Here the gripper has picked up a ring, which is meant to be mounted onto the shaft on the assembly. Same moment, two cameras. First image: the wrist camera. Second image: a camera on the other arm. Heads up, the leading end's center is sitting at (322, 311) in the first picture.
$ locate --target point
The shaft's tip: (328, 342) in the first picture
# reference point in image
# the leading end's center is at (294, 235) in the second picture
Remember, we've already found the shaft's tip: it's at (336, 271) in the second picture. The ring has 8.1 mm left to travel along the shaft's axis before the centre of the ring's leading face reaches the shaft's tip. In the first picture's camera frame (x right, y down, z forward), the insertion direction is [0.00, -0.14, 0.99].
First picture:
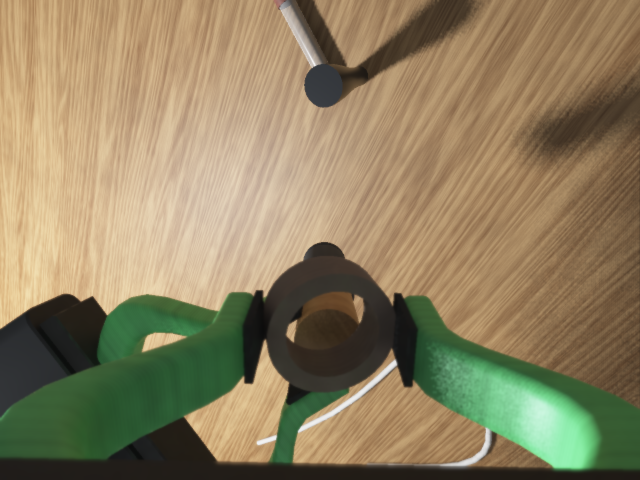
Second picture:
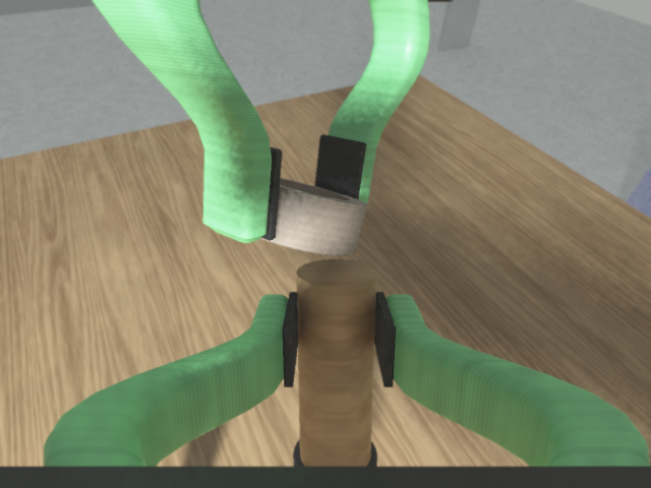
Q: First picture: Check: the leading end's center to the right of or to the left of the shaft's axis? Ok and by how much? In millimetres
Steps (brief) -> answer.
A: Leading end at (322, 311), shaft at (328, 342)
Gap along the axis ≈ 8.1 mm
Pushed straight on, it lands at (322, 303)
Its miss has a component of 4.7 px to the left
Scale that way ≈ 3.44 px/mm
Offset = 4.7 / 3.44 = 1.4 mm
Answer: 1.4 mm left

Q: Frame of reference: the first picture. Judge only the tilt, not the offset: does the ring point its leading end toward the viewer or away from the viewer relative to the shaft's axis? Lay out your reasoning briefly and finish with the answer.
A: Leading end at (322, 311)
10 mm back along its center line: (331, 330)
If it were straight, that would be at (322, 324)
The difference has a component of 6.9 px away from the viewer
At about 3.89 px/mm, that's 6.9 / 3.89 = 1.8 mm
Its back end leans asin(1.8 / 10) = 10° that way, so its leading end points toward the viewer
Answer: Toward

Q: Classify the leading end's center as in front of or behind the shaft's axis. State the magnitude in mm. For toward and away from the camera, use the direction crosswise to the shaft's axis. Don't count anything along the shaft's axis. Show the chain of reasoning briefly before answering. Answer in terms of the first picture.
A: The first picture: leading end at (322, 311), shaft at (328, 342)
The second picture: leading end at (294, 235), shaft at (336, 271)
Let g be the gap along the axis, d the offset away from the first picture's camera, and s the offset to the right in the first picture
s ≈ -1.4 mm
In the first picture it looks -8.2 mm out along the axis: 0.36 g + 0.93 d + 0.01 s = -8.2
In the second picture it looks 9.2 mm out along the axis: 0.94 g - 0.16 d + 0.29 s = 9.2
Solving: g = 8.2 mm, d = -12.0 mm
Answer: 12.0 mm in front

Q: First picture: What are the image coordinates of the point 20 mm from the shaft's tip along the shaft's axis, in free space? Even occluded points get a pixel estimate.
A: (330, 373)

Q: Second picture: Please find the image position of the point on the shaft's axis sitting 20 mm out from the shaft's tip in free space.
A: (337, 193)

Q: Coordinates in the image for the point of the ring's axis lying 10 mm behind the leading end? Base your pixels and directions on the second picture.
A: (303, 198)

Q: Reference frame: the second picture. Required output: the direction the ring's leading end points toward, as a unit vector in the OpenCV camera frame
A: [-0.25, 0.95, 0.19]

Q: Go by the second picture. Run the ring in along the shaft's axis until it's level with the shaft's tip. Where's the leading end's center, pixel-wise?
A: (294, 265)

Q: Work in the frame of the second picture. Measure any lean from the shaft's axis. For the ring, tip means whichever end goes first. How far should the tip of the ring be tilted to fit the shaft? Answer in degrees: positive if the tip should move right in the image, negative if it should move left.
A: +15°

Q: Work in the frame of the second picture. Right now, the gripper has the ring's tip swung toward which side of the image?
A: Left

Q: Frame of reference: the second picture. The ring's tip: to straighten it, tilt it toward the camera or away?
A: Away, by 4°.

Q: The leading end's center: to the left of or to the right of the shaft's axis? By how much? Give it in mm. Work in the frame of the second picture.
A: 10.8 mm left

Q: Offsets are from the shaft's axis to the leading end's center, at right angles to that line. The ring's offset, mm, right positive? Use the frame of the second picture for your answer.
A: -10.8 mm
